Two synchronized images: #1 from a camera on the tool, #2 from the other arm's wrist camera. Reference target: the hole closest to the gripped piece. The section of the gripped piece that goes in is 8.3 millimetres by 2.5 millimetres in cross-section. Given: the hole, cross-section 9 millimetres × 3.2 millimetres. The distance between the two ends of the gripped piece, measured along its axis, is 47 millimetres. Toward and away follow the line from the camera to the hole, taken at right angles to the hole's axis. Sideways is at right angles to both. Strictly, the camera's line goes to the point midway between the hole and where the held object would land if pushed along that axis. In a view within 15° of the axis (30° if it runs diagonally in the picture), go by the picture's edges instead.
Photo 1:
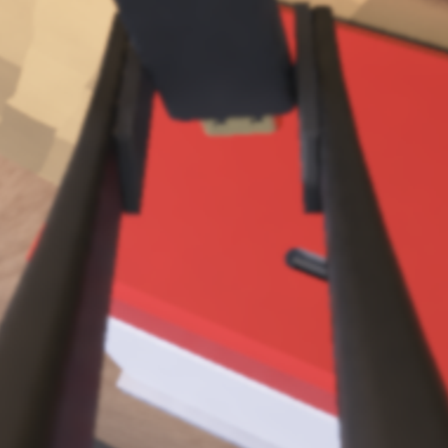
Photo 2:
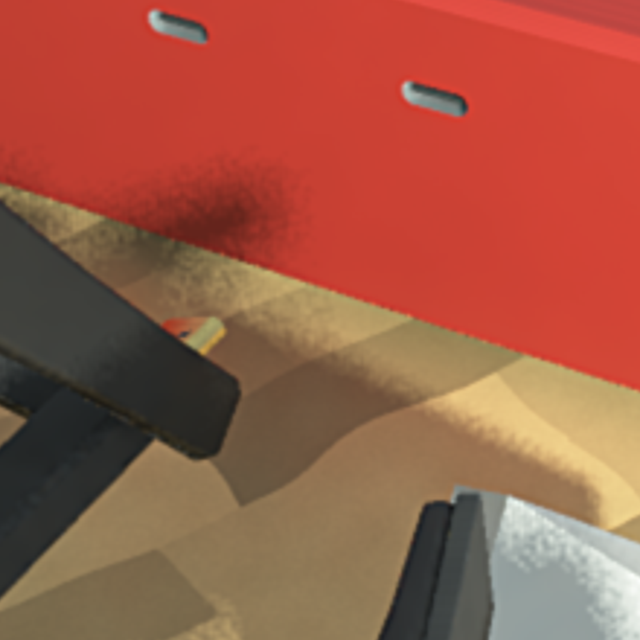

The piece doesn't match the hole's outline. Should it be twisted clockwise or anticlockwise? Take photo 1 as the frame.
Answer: clockwise

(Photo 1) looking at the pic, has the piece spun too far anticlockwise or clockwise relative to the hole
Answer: anticlockwise

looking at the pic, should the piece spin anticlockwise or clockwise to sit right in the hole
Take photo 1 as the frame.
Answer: clockwise

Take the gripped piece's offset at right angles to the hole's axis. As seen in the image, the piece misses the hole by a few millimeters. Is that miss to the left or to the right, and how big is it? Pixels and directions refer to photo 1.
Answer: To the left, 2.2 mm

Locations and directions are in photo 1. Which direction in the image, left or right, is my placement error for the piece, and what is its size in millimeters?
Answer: Left, 2.2 mm

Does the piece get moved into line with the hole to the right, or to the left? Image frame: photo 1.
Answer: right

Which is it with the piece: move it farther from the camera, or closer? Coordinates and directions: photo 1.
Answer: Move it farther from the camera, 2.2 mm.

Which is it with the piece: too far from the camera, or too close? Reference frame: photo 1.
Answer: Too close to the camera, 2.2 mm.
